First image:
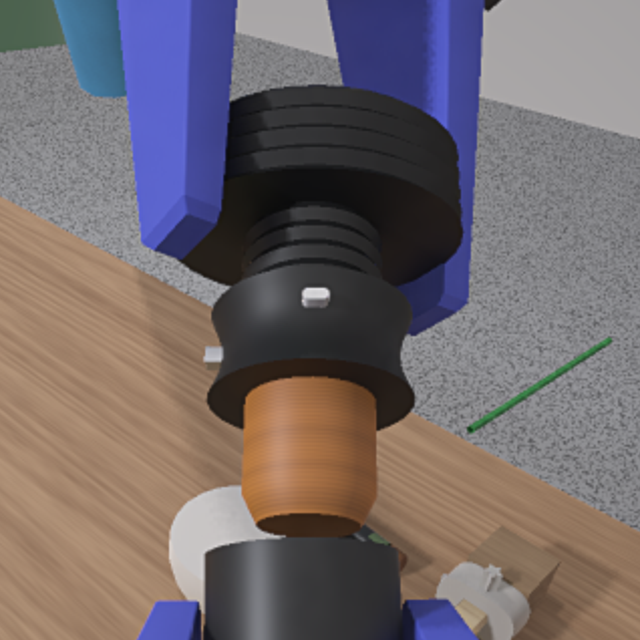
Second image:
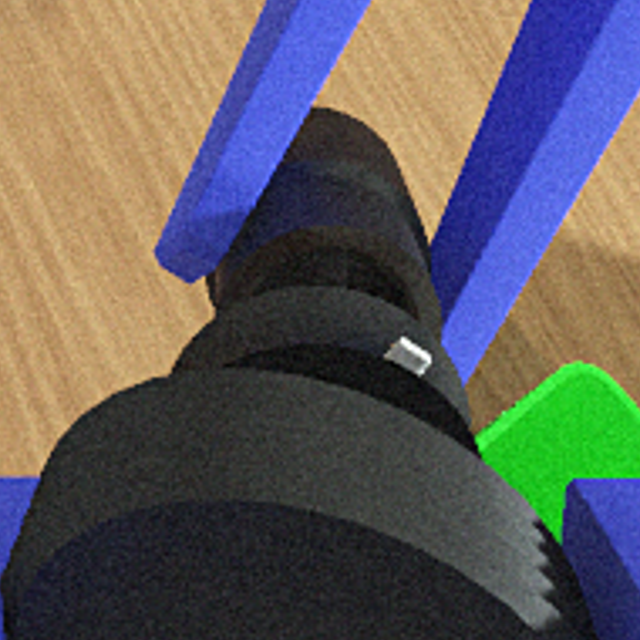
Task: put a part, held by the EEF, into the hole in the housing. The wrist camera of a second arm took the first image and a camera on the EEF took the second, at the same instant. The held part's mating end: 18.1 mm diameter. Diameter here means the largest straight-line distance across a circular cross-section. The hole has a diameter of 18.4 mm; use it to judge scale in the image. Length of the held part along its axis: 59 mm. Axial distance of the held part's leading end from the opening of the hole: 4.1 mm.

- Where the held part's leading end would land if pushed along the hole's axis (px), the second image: x=311, y=337
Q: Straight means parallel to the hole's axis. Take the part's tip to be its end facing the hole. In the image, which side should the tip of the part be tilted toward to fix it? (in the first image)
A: Right
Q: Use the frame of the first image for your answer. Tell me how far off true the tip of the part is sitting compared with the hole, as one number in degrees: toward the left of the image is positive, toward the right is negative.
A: 2.2°
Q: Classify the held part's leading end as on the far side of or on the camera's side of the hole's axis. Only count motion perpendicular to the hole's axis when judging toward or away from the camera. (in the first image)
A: Far side
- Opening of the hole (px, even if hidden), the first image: x=300, y=556
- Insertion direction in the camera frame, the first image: [0.00, 0.95, -0.30]
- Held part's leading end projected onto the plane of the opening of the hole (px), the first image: x=309, y=557
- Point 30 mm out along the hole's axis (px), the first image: x=295, y=343
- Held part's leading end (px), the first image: x=308, y=526
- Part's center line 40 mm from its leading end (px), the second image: x=313, y=566
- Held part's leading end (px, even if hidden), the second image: x=313, y=353
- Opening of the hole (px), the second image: x=327, y=333
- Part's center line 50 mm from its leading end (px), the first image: x=312, y=207
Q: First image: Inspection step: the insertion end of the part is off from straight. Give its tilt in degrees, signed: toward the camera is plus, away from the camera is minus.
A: 1.9°
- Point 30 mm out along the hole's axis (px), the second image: x=349, y=469
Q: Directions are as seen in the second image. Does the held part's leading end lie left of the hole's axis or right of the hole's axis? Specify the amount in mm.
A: Left, 1.8 mm
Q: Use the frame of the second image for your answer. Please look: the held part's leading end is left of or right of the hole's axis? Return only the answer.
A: Left
